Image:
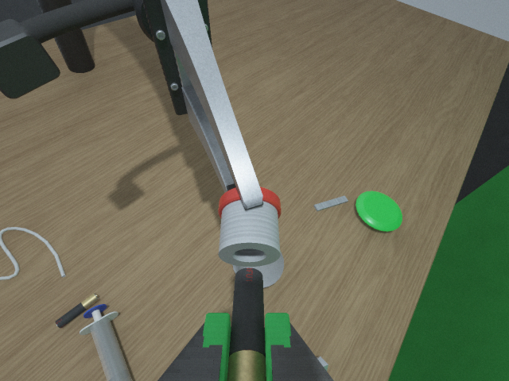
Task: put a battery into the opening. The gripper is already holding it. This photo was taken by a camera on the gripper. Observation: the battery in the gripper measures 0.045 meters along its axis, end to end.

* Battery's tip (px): x=249, y=276
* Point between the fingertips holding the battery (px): x=247, y=324
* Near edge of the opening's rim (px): x=249, y=249
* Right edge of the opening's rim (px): x=264, y=255
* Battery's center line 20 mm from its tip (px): x=247, y=328
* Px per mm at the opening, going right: 2.6
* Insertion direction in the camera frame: [0.00, -0.81, 0.59]
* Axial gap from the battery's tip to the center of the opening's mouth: 6 mm
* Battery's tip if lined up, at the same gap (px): x=249, y=272
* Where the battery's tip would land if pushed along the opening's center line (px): x=249, y=259
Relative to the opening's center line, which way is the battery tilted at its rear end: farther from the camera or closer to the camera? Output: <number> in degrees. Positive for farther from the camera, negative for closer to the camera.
-21.3
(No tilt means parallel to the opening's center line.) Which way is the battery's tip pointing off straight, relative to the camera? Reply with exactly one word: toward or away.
away
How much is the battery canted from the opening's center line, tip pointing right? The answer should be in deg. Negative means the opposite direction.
0.6
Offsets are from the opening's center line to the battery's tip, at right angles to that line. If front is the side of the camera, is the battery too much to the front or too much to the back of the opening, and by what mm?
Too much to the back, 4 mm.
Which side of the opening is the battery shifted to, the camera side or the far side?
The far side, 4 mm.
